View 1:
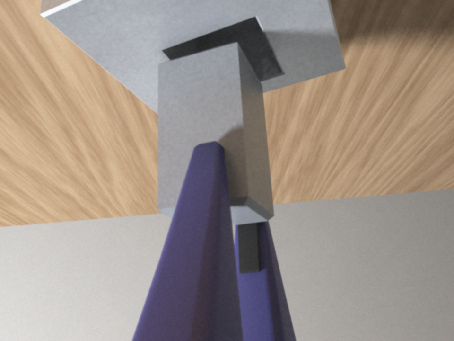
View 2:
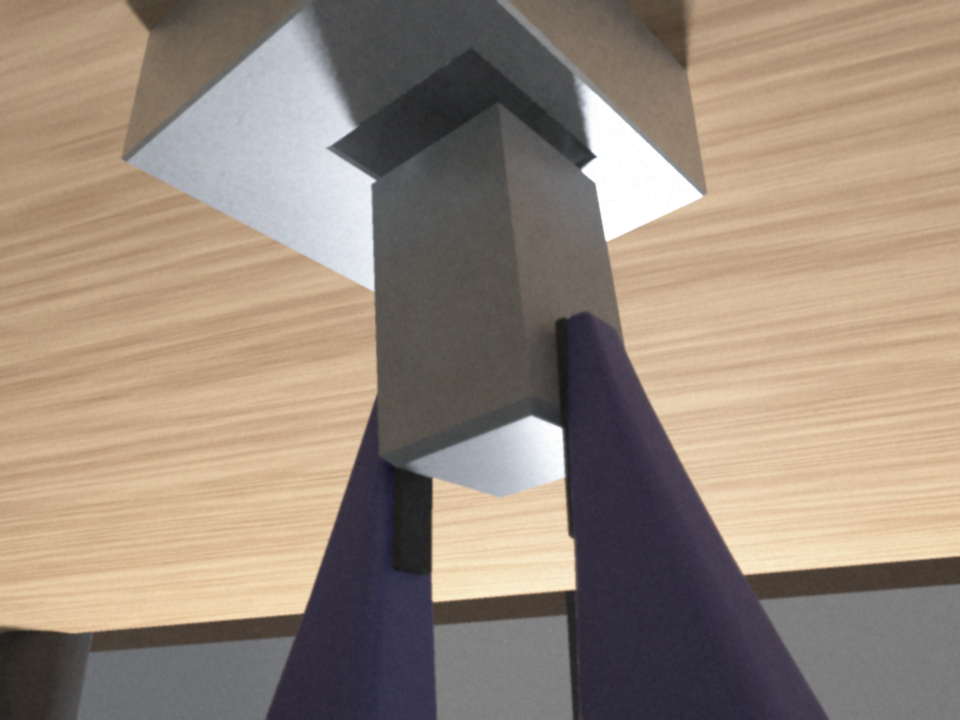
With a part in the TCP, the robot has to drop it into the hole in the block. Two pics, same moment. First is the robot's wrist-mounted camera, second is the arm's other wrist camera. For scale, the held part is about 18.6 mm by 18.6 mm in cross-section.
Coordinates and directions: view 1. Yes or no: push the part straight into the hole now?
No. Tilt the part's back end 3° closer to the camera, pivoting on its tip. Shift the part 4 mm right and 1 mm closer to the camera. Then guide it straight in.
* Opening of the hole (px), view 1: x=227, y=63
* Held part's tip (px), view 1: x=212, y=70
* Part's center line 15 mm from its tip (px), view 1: x=215, y=129
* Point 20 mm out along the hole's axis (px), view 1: x=235, y=139
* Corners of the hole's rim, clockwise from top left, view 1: x=164, y=50, x=255, y=17, x=283, y=73, x=205, y=97
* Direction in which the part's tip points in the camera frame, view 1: [-0.05, -0.94, 0.33]
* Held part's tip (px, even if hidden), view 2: x=484, y=175
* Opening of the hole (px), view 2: x=463, y=152
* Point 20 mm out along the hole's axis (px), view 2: x=464, y=303
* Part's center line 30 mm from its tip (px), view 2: x=509, y=412
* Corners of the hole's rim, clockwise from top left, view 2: x=330, y=148, x=470, y=50, x=593, y=156, x=457, y=230
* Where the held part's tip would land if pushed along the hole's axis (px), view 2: x=484, y=168
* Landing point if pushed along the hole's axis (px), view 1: x=212, y=67
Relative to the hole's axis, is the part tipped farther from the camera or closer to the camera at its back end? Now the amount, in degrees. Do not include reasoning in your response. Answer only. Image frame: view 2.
Farther, 1°
